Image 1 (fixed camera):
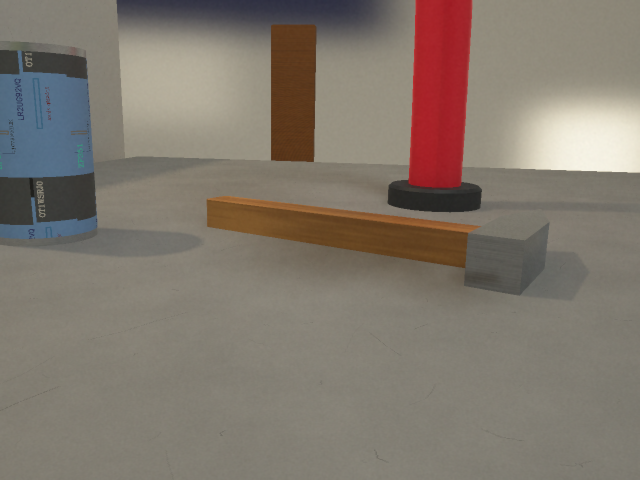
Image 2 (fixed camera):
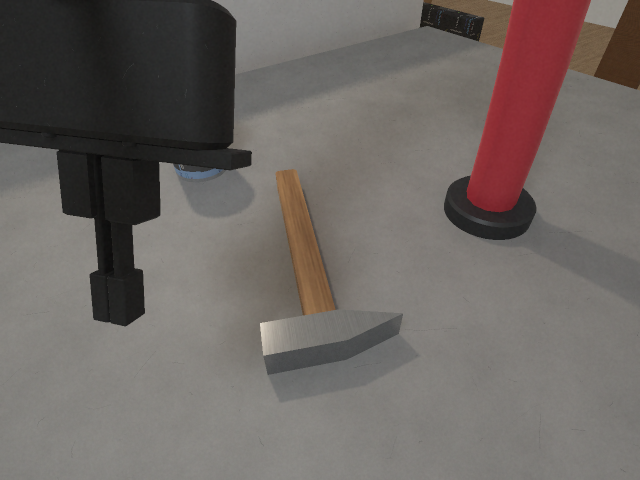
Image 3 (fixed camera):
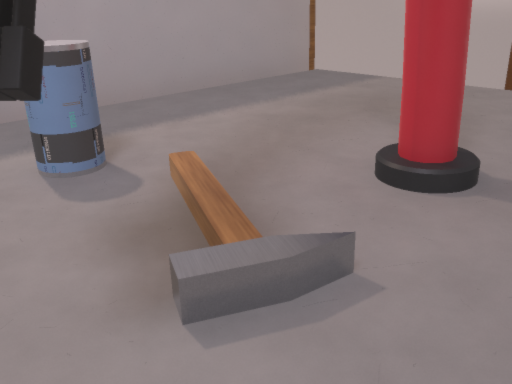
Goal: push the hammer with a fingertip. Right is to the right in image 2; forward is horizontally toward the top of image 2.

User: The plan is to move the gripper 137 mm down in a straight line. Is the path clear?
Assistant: No.
